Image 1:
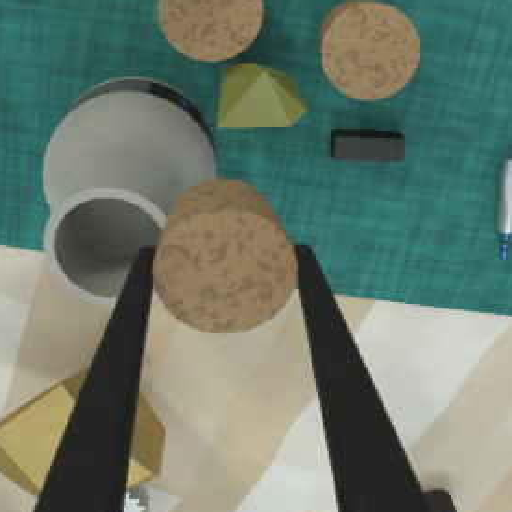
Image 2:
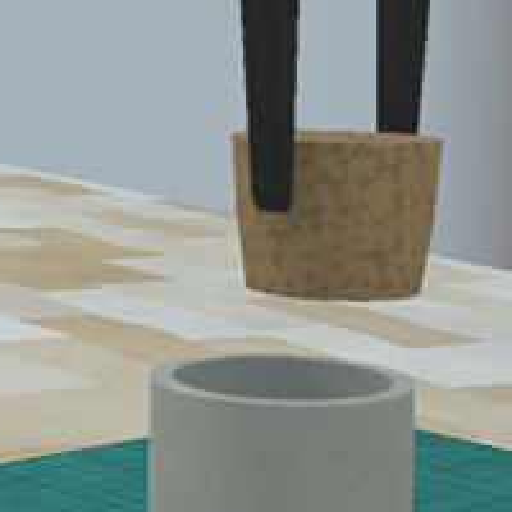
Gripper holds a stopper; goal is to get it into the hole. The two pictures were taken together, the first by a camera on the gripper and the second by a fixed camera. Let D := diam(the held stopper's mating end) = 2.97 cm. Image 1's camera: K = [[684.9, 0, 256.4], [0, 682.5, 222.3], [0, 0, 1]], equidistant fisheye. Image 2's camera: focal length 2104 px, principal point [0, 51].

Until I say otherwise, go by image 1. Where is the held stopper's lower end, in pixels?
[221, 226]

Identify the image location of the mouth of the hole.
[109, 249]

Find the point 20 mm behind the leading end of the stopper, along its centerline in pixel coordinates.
[224, 267]

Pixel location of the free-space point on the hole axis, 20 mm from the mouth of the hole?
[99, 290]

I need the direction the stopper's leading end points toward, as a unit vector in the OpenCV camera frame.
[-0.08, -0.45, 0.89]

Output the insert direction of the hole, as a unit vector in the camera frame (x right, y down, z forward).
[-0.06, -0.45, 0.89]

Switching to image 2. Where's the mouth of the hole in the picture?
[281, 377]

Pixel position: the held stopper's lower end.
[332, 288]

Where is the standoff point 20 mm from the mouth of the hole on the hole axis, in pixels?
[284, 233]

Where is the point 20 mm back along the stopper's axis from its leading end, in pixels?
[335, 157]

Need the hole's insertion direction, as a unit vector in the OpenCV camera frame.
[-0.01, 1.00, 0.04]

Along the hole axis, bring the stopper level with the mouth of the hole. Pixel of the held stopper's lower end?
[331, 340]

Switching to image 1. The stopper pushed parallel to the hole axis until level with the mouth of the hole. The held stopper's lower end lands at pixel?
[220, 212]

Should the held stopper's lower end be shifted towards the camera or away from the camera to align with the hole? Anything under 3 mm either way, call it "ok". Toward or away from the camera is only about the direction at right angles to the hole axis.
Away

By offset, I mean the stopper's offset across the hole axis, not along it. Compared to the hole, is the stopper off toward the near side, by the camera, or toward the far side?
Toward the near side, 15 mm.

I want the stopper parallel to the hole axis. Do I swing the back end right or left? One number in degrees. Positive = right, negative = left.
-1

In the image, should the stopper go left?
Yes

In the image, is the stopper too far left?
No

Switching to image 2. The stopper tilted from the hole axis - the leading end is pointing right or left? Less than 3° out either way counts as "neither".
neither
